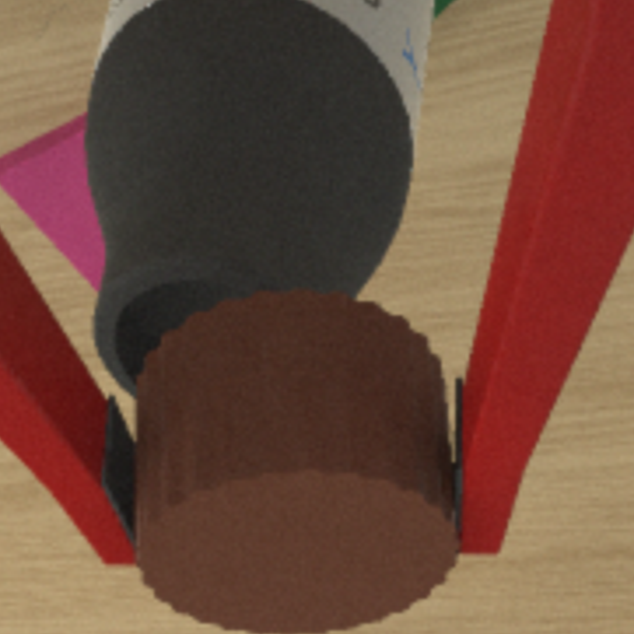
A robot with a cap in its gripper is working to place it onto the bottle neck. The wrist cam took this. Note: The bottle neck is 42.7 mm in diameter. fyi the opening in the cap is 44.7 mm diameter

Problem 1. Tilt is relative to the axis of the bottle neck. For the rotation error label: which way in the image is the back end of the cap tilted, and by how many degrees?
Right, 9.9°
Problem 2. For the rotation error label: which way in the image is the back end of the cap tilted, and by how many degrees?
Right, 9.9°
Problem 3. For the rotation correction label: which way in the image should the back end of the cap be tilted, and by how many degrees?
Left, 9.9°
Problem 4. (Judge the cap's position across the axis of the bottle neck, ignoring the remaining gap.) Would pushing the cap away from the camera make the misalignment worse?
No
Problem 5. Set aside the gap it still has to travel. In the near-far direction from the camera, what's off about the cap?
It's too near the camera.
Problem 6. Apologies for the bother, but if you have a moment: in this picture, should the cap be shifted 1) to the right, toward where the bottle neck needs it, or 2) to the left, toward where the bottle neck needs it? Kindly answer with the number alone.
2
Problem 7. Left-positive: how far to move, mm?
13.6 mm
